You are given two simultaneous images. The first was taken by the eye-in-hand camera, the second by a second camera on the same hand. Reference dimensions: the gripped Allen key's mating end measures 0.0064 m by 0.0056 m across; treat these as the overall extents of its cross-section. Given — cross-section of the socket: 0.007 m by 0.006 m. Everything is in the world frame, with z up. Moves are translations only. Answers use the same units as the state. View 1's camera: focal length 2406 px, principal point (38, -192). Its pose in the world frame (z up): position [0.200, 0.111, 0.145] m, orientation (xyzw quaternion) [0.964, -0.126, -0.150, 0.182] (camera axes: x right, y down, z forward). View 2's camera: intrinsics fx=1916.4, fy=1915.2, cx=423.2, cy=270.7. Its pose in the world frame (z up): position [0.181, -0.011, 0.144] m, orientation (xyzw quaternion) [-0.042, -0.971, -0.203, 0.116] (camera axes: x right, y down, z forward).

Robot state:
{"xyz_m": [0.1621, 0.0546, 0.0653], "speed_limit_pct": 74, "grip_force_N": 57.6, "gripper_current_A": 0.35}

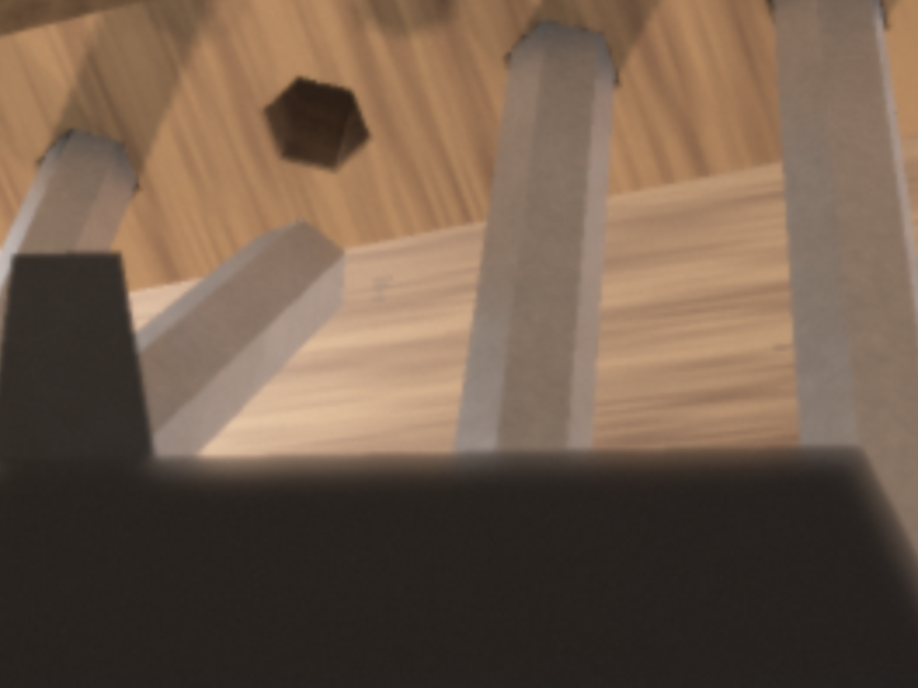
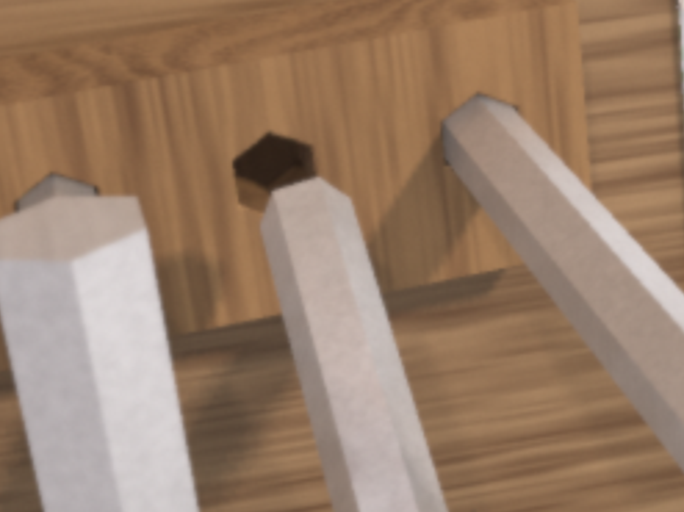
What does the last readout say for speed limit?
74%
